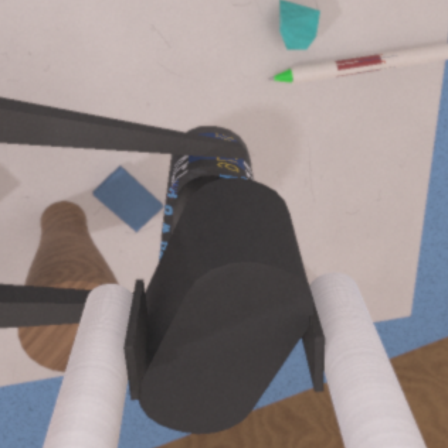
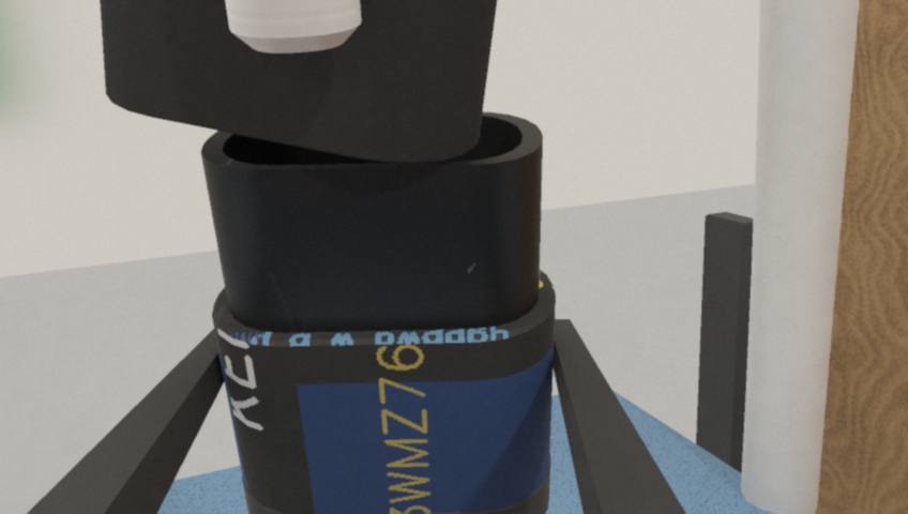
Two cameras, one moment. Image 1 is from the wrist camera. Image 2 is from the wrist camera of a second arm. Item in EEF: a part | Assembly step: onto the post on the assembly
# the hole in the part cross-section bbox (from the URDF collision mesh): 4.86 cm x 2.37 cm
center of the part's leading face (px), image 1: x=214, y=262
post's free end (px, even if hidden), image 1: x=206, y=290
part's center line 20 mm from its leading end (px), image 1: x=218, y=315
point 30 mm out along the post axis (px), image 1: x=207, y=359
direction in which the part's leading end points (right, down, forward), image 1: [-0.02, -0.56, 0.83]
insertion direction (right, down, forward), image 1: [0.01, -0.43, 0.90]
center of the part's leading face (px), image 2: x=294, y=113
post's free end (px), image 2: x=373, y=137
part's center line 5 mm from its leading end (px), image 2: x=296, y=77
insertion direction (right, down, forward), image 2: [0.02, 0.89, 0.46]
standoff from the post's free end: 4 mm
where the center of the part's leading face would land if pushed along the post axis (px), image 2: x=298, y=138
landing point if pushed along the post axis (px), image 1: x=214, y=256
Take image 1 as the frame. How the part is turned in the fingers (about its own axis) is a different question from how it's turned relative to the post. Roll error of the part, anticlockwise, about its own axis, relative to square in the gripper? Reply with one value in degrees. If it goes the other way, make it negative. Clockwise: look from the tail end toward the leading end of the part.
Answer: -26
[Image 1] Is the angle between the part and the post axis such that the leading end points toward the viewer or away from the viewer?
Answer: toward
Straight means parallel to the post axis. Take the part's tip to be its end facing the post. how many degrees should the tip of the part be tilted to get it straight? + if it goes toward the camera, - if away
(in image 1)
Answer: -8°
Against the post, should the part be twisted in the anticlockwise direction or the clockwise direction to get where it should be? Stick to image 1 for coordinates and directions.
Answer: anticlockwise
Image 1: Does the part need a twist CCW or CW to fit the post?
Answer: It needs a 14° twist CCW.
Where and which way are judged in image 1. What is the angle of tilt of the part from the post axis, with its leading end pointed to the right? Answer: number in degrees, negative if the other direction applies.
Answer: -1
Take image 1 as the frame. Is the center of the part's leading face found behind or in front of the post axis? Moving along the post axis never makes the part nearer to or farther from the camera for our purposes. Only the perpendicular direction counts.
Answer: in front
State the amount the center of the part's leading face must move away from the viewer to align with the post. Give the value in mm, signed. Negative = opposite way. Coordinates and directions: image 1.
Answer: 10
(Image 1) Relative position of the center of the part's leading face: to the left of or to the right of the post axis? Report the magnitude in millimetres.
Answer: 2 mm right
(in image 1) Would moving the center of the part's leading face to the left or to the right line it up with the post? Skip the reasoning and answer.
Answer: left
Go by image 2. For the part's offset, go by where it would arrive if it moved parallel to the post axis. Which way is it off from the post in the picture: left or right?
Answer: Left
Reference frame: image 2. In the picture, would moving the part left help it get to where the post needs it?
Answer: No
